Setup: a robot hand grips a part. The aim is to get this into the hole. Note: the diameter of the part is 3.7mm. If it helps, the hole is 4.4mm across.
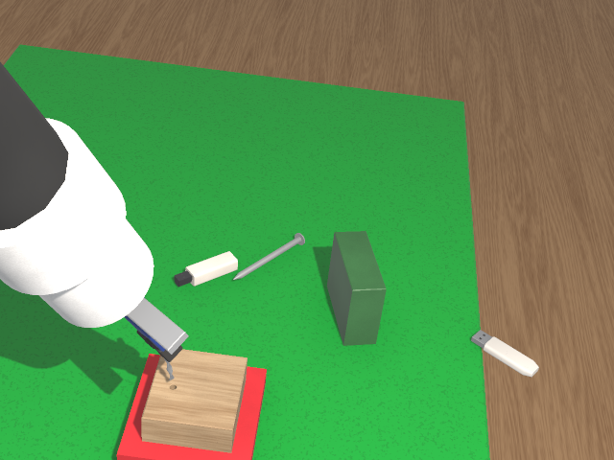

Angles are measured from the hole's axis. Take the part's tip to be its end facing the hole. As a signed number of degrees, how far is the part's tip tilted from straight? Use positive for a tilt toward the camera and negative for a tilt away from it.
+10°
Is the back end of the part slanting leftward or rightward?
It slants leftward.
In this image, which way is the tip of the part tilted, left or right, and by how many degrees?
Right, 11 degrees
